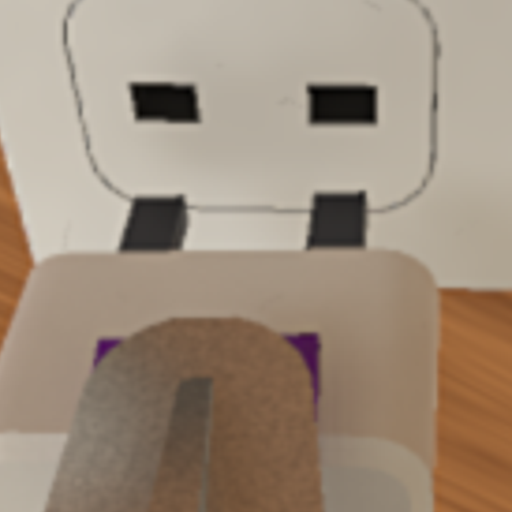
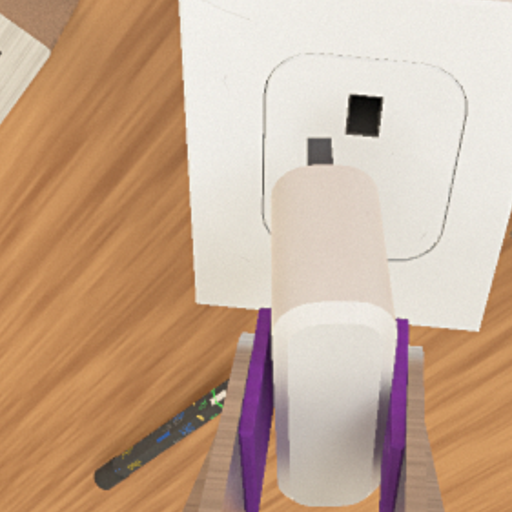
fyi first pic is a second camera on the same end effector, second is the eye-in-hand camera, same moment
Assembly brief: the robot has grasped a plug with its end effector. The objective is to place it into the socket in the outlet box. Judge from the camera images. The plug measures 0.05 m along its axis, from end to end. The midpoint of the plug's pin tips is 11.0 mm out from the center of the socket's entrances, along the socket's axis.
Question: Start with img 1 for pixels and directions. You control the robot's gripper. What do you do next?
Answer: Swing the plug's tail end 7° farther from the camera, pivoting on its leading end. Roll it 3° clockwise, as seen from its tail end. Shift the plug 0.2 cm left and 0.6 cm closer to the camera. Then push it straight in.

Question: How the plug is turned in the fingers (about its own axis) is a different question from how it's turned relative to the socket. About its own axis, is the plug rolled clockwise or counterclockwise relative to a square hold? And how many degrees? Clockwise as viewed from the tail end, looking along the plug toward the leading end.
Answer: 1° counterclockwise

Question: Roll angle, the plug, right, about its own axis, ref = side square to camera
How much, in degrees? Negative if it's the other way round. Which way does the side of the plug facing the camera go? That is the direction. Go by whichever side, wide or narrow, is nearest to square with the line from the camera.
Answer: -15
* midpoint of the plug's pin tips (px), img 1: (250,205)
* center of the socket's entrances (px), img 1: (252,104)
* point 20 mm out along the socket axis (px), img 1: (232,215)
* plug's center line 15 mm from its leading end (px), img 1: (235,282)
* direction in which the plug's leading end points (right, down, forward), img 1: [0.13, -0.68, 0.72]
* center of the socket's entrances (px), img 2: (358,167)
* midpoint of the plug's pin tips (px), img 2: (318,202)
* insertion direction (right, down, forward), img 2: [0.07, -0.73, 0.68]
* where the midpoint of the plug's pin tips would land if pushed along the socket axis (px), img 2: (322,166)
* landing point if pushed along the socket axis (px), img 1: (261,145)

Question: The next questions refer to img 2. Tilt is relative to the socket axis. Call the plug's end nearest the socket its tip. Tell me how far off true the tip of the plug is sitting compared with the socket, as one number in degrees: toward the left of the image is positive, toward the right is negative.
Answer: 7°

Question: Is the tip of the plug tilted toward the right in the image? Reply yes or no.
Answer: no
